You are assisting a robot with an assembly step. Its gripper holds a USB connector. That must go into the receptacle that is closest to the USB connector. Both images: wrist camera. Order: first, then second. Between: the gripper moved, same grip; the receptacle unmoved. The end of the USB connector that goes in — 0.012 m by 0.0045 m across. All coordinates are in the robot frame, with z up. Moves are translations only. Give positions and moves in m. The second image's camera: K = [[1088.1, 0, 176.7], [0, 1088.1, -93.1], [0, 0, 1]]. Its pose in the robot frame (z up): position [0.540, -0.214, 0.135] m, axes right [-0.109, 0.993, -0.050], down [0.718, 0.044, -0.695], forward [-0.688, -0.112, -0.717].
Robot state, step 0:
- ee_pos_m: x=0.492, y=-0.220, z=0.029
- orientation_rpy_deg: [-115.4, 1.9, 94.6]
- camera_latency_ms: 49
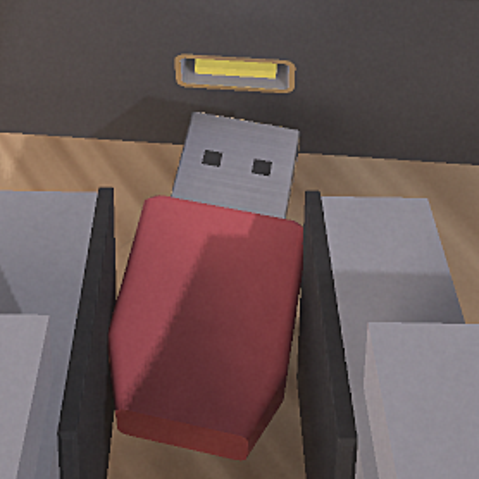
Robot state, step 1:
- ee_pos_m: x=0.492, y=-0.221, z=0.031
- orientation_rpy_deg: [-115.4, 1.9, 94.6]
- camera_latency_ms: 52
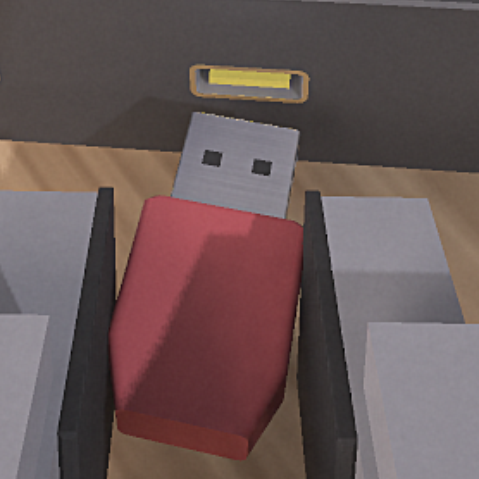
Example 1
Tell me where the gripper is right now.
x=0.492, y=-0.221, z=0.031
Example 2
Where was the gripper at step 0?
x=0.492, y=-0.220, z=0.029
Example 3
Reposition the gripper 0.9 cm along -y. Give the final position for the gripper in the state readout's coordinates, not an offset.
x=0.492, y=-0.230, z=0.031
